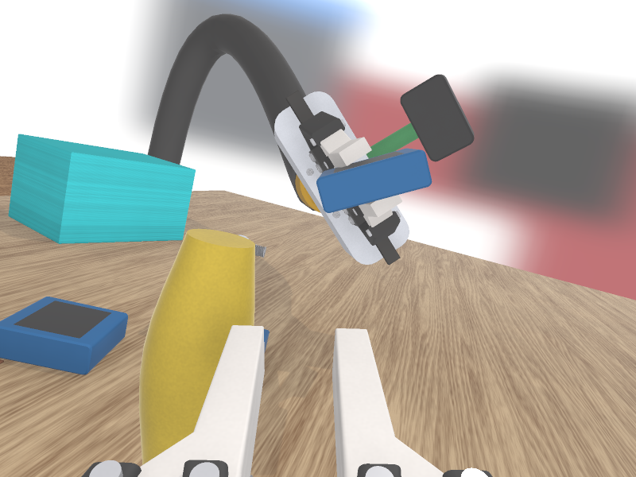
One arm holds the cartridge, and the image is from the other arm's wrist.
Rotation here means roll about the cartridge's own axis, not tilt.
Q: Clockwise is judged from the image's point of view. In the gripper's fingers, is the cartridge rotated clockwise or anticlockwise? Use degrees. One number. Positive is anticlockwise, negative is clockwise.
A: -17
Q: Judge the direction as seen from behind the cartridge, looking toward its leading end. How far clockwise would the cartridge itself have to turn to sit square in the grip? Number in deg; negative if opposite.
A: 17
